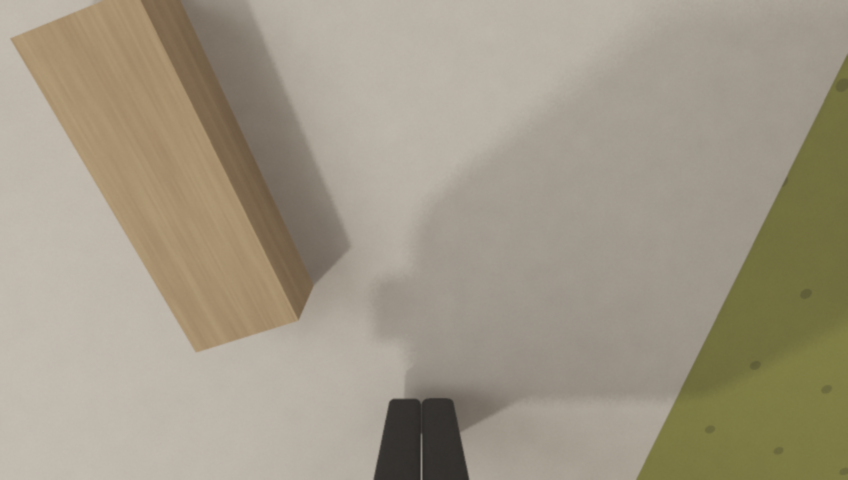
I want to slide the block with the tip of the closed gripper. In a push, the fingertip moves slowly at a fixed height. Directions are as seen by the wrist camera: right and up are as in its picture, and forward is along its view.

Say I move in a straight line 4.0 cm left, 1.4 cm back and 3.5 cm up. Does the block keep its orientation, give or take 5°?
No.
